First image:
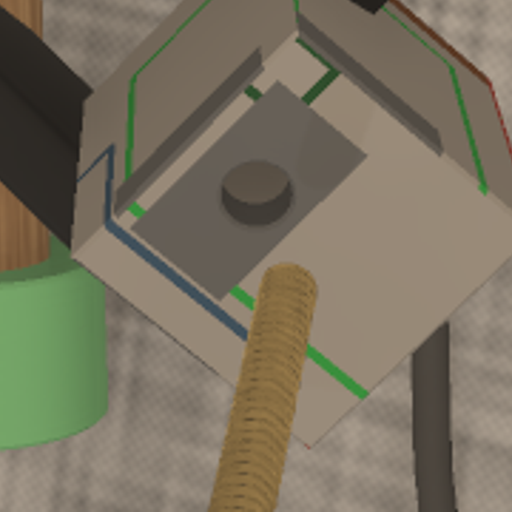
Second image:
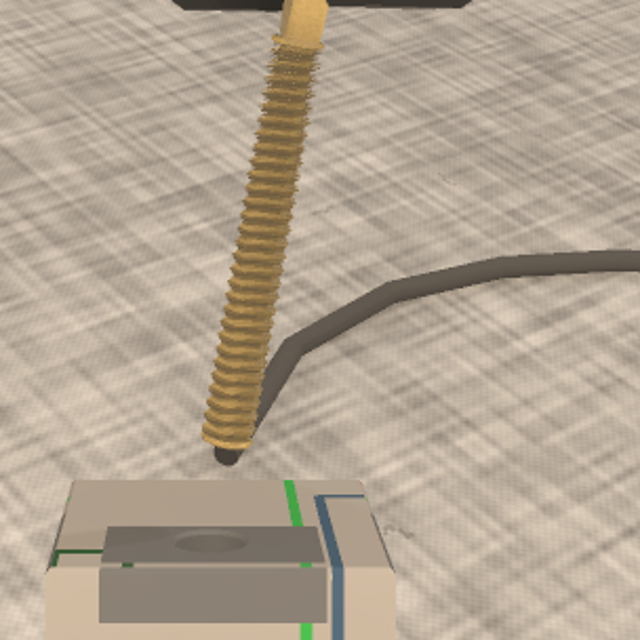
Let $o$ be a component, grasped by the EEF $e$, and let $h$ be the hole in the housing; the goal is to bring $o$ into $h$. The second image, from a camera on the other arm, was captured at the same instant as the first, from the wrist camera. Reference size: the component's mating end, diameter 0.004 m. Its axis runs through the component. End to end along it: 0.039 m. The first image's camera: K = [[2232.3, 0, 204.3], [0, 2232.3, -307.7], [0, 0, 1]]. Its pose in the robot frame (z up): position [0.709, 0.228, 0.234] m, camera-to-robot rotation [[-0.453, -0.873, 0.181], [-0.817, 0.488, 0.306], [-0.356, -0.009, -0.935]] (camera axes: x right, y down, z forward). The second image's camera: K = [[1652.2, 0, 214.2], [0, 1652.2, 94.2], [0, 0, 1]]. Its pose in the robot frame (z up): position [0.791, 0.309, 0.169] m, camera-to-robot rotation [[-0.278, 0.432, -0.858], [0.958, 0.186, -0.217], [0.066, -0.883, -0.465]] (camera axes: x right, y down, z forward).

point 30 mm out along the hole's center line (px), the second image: x=211, y=118
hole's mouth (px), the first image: x=257, y=196
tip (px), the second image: x=226, y=441
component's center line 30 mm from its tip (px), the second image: x=298, y=38
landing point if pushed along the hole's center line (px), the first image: x=284, y=240
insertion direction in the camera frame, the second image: [0.00, 1.00, 0.03]

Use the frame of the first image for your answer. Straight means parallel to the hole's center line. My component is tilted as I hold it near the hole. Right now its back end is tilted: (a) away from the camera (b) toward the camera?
a

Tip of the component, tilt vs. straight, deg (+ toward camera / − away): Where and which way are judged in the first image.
4°
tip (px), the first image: x=289, y=285

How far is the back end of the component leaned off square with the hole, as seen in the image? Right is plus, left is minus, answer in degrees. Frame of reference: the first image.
-10°

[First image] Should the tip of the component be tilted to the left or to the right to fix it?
The tip should be tilted to the left.
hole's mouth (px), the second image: x=210, y=540
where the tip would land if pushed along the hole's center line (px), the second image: x=225, y=525

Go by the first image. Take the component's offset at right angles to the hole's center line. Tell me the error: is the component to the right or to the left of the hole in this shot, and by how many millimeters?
To the right, 1.7 millimeters

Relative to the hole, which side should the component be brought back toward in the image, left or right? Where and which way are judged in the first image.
Left
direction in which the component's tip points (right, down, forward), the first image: [0.16, -0.33, 0.93]
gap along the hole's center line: 6.2 mm

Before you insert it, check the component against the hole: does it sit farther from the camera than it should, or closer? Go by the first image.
Farther

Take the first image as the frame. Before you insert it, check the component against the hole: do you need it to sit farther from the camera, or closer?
Closer
